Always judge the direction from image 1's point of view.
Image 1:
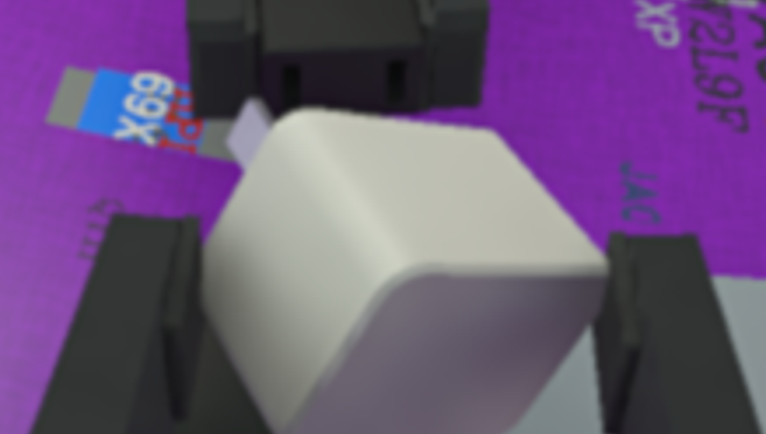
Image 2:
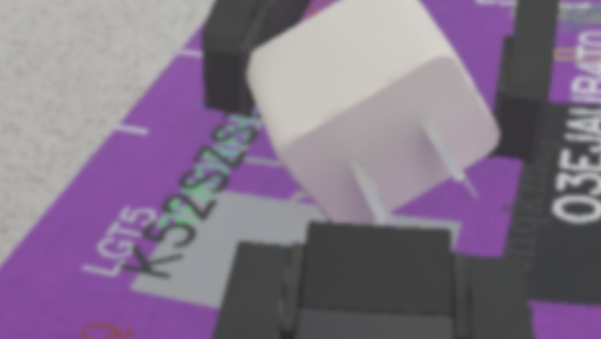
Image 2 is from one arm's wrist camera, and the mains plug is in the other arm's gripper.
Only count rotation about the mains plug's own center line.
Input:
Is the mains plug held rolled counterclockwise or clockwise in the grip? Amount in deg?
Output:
Clockwise, 29°
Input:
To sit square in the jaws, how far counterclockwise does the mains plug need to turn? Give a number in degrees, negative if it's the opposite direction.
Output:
29
